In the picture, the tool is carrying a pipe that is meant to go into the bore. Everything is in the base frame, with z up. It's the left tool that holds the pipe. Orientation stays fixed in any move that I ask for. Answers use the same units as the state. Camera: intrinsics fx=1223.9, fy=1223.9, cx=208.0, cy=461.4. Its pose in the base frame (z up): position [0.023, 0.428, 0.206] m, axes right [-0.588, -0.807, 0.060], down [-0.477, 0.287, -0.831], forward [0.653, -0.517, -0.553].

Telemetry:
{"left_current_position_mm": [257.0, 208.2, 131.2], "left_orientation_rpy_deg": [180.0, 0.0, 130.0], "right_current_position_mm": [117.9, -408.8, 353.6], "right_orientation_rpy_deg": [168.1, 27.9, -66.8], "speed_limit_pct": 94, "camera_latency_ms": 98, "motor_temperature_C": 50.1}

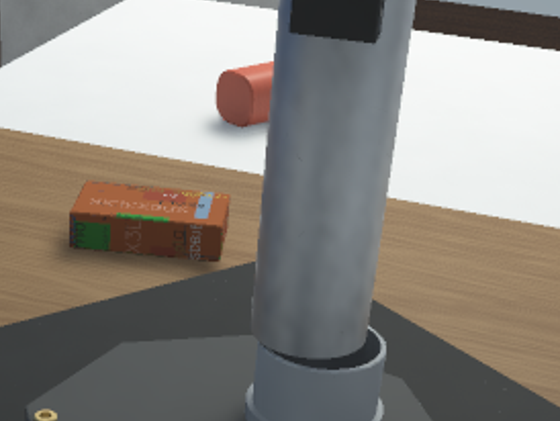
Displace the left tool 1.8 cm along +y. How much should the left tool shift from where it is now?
[0.0, 18.0, 0.0]
